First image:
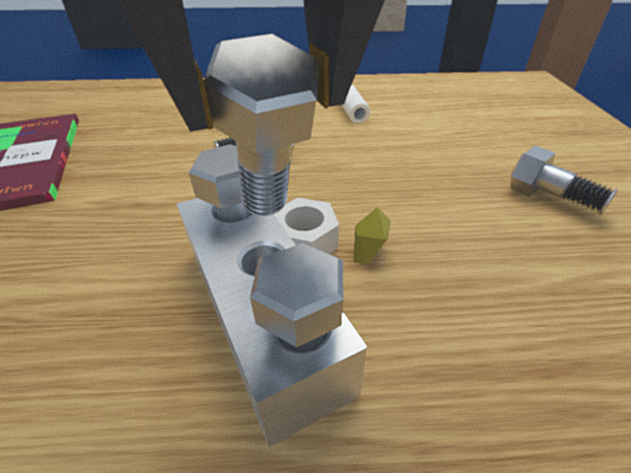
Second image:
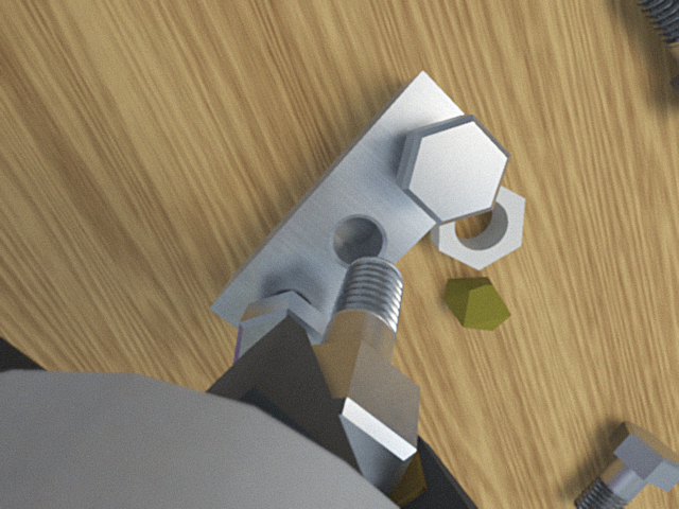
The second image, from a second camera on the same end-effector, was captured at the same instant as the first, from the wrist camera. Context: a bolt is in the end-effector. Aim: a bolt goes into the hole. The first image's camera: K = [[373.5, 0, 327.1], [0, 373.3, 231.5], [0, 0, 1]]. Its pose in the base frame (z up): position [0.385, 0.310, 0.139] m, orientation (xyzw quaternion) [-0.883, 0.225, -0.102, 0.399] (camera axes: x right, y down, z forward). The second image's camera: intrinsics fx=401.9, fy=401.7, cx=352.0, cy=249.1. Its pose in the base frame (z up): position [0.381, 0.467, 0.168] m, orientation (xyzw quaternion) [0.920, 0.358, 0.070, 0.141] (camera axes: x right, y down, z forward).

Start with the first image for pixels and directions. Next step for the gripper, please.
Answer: Swing the bolt's rear end 5° to the left and 18° further from the camera, pivoting on its tip. Move the bolt 4.5 mm to the left and 2.1 mm nearer to the camera. Then guide it straight in.
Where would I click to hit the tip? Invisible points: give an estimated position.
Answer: (263, 198)
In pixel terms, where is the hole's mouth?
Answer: (262, 257)
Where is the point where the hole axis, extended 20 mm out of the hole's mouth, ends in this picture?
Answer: (257, 226)
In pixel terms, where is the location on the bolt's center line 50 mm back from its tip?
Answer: (264, 102)
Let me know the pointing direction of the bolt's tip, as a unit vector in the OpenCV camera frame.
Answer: [-0.15, 0.52, 0.84]
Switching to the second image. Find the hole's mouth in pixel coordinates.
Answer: (357, 243)
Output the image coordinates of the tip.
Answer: (374, 280)
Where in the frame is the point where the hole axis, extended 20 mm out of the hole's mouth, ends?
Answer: (360, 259)
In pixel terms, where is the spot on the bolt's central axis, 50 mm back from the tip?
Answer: (342, 406)
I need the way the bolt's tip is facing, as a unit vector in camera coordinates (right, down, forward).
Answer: [0.19, -0.51, 0.84]
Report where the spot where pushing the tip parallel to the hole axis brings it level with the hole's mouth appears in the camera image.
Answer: (368, 249)
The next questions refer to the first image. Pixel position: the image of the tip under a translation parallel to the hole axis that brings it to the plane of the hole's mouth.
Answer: (271, 253)
